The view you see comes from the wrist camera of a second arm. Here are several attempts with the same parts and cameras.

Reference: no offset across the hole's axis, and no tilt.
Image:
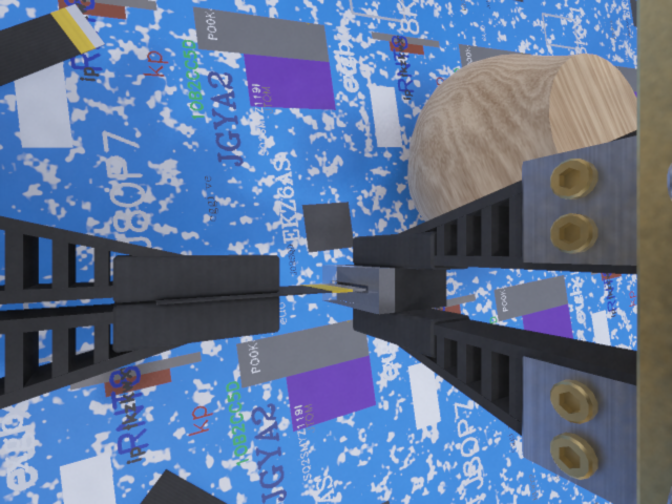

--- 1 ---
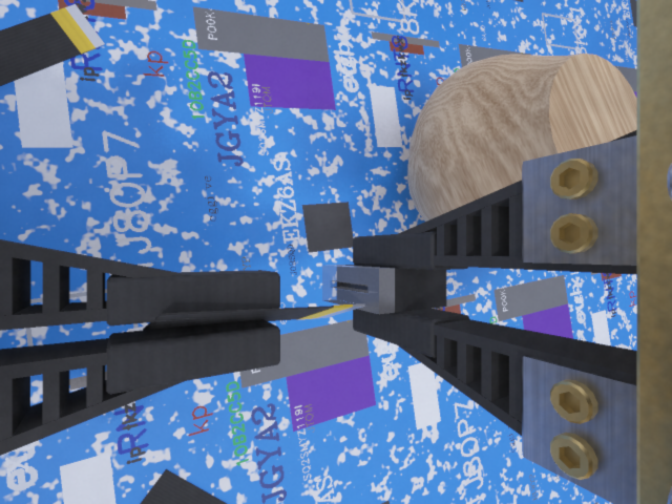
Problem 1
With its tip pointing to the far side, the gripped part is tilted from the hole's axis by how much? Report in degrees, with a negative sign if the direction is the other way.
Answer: +6
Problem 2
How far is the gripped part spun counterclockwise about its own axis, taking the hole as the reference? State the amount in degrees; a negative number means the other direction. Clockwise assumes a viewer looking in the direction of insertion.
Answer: +18
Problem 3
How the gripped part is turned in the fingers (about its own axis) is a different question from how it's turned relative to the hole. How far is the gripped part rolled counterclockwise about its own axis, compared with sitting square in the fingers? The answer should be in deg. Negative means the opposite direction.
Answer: +18
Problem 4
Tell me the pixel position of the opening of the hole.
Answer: [347, 286]

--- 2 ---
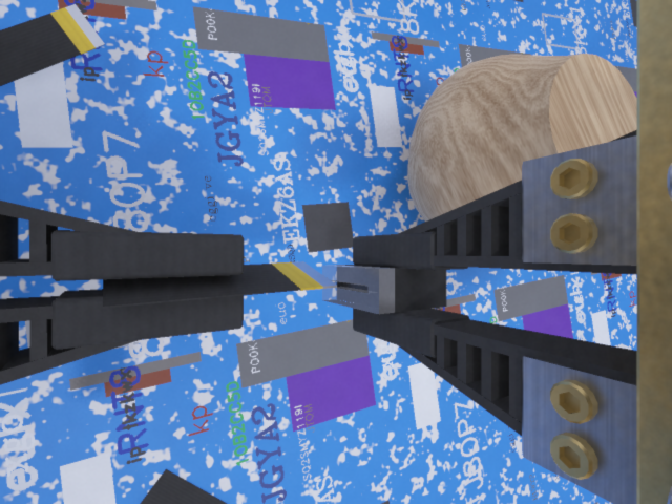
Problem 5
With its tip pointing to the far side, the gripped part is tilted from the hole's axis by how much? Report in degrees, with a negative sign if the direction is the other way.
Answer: +2
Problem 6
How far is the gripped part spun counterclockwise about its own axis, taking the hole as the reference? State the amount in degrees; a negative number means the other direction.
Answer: -17
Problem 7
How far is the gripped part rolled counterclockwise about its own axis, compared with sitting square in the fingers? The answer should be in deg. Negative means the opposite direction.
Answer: -16
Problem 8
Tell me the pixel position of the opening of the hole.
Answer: [347, 286]

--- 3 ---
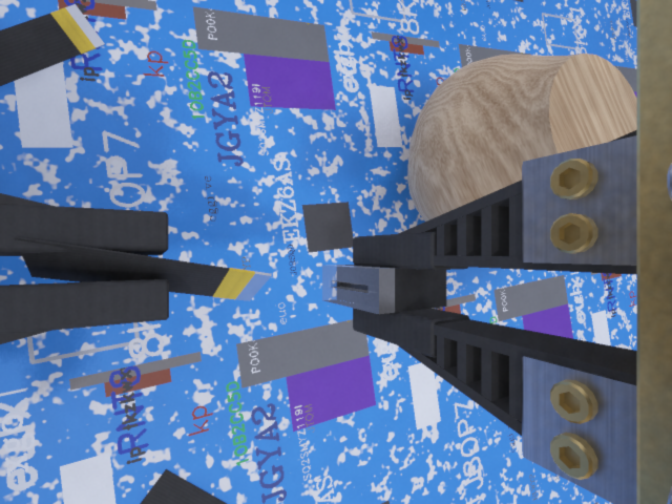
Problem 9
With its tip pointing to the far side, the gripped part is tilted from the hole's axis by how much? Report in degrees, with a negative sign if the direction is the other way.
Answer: -3
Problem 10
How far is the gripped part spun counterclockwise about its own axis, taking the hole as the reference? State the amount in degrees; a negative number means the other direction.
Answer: +26
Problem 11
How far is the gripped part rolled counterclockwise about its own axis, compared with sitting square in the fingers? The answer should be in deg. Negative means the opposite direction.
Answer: +21
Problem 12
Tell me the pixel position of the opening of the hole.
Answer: [347, 286]

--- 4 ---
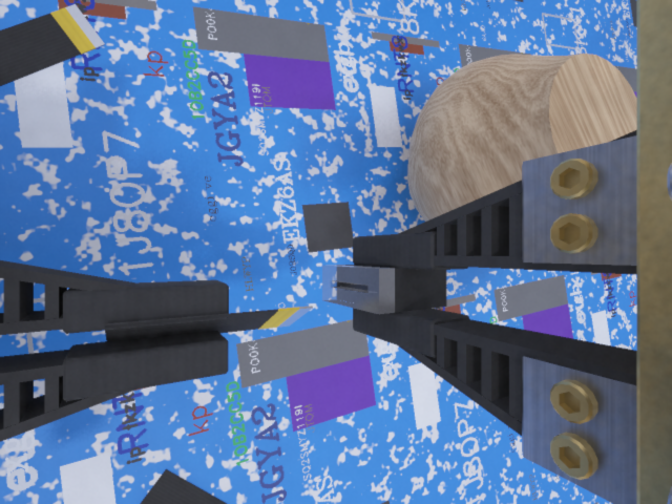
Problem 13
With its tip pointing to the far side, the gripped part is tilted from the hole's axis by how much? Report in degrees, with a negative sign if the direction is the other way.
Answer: 0
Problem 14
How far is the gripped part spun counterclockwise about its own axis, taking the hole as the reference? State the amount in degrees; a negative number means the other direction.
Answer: +26
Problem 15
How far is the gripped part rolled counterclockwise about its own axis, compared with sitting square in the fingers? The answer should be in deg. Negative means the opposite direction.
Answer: +27
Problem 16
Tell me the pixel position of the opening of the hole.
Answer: [347, 286]

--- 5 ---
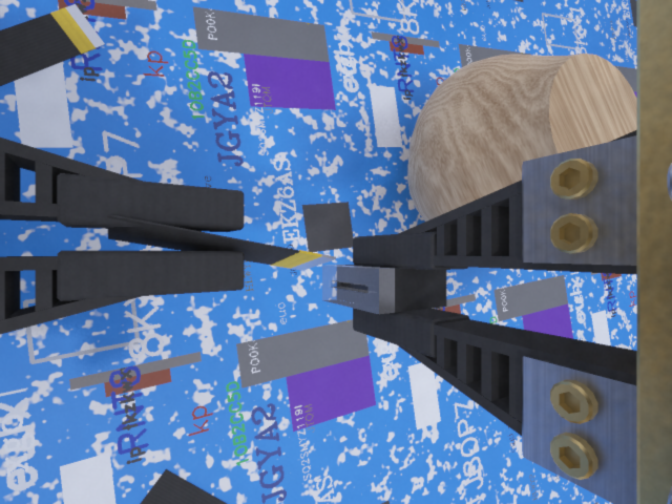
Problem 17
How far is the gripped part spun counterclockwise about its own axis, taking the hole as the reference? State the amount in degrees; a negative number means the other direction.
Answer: +12
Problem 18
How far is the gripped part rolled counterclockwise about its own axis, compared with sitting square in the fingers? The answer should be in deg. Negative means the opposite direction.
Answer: +12
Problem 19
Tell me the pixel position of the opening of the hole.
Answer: [347, 286]
